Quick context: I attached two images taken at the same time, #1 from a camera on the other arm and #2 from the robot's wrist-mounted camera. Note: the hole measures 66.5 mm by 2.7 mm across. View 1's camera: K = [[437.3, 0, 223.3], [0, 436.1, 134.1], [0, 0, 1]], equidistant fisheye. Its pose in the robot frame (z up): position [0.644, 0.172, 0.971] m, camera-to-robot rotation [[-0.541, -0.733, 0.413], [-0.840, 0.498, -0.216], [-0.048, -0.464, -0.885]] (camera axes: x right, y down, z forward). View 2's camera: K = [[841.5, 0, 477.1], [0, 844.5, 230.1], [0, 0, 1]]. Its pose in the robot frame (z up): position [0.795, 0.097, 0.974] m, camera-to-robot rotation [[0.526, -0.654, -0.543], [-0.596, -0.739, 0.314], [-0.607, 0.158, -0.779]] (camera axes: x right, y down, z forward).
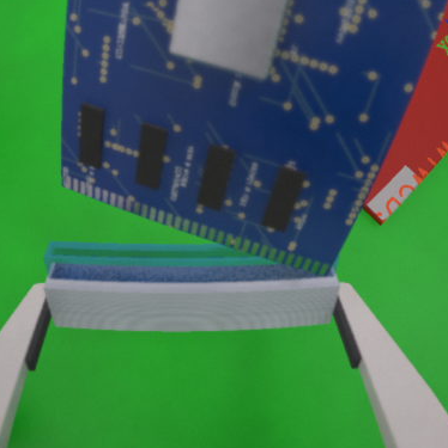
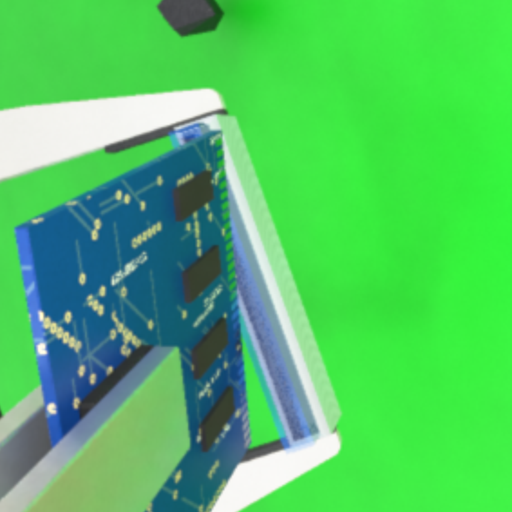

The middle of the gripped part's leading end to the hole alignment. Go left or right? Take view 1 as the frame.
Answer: Right
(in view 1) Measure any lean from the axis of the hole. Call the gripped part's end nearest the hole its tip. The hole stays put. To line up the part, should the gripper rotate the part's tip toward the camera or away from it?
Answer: Rotate the tip 6° toward the camera.
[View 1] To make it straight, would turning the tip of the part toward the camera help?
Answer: Yes
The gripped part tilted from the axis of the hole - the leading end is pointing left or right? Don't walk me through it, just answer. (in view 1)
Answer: Left
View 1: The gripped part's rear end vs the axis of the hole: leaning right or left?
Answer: Right
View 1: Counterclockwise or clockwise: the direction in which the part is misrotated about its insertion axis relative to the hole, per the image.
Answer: clockwise
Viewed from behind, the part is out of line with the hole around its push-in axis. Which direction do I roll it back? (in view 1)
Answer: Counterclockwise
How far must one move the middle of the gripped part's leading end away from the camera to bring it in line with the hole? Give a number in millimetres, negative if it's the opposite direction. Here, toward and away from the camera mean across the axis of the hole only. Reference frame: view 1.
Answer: 0
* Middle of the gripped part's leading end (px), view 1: (188, 231)
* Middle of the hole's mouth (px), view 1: (191, 252)
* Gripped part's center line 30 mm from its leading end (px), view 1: (213, 116)
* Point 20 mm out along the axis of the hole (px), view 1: (191, 179)
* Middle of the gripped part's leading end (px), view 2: (233, 294)
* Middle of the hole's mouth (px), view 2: (243, 292)
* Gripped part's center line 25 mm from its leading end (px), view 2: (185, 348)
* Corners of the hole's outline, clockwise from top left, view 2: (180, 139), (192, 135), (303, 439), (291, 443)
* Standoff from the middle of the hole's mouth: 6 mm
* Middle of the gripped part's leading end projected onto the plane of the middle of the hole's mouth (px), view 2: (242, 289)
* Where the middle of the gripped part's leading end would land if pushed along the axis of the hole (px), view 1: (188, 252)
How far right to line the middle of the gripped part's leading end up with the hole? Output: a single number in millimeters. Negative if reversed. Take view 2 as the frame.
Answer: 0
